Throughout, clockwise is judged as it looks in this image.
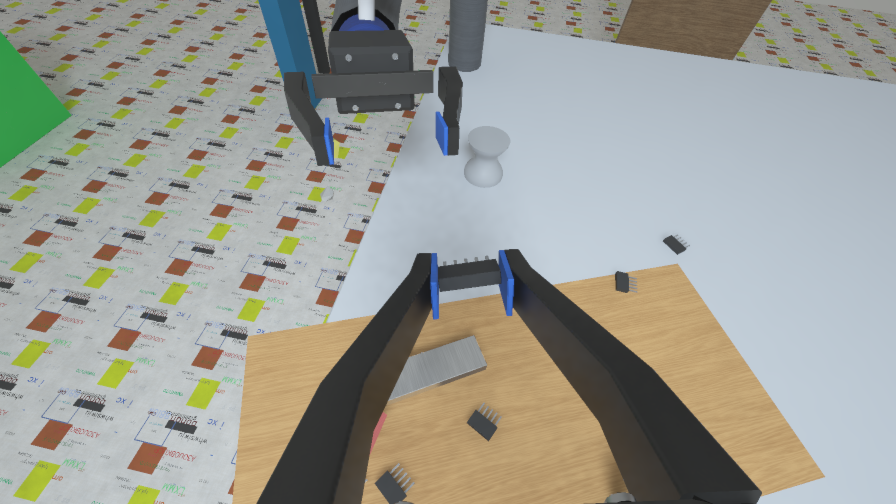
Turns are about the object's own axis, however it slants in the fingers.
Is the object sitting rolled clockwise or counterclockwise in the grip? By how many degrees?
counterclockwise, 5.2°
